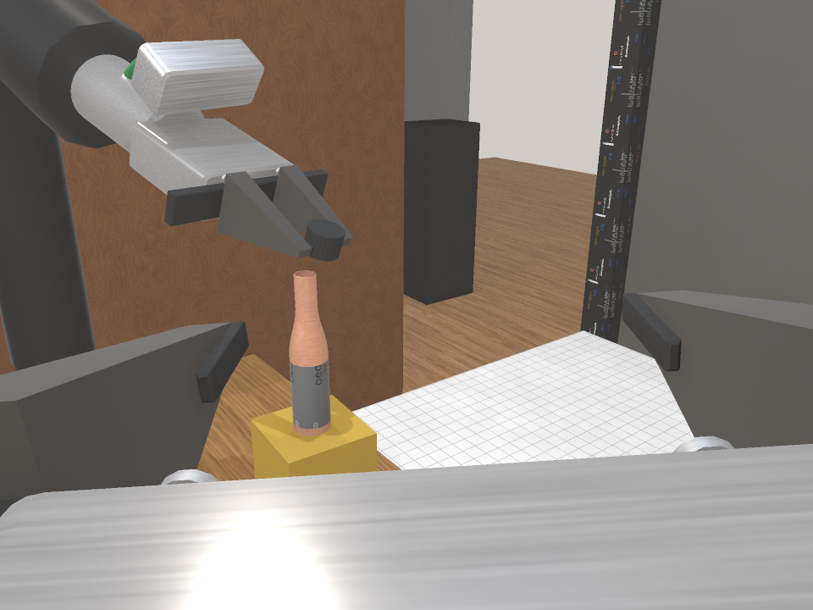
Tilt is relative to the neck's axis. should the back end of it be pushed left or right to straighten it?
left
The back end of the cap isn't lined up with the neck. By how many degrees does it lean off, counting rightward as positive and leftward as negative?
+14°
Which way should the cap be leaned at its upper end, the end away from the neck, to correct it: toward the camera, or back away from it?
Back away from it
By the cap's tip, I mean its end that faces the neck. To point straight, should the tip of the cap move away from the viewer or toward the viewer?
toward
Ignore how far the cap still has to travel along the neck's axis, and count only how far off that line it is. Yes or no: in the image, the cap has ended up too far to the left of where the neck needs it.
No
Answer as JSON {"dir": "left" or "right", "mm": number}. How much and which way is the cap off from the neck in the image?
{"dir": "right", "mm": 8}
